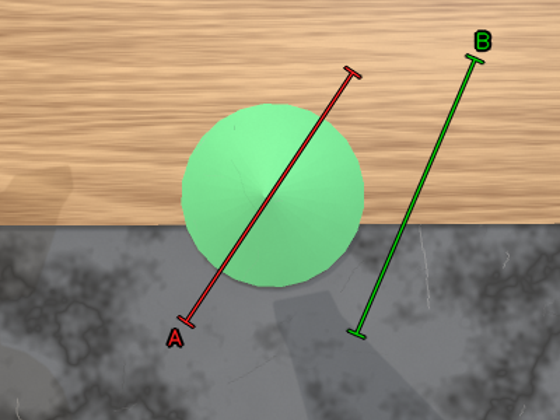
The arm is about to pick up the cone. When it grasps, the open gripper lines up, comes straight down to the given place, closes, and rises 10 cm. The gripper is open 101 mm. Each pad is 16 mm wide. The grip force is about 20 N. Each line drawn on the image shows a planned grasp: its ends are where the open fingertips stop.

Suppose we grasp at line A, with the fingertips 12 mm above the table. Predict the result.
It slips out of the fingers as they lift.
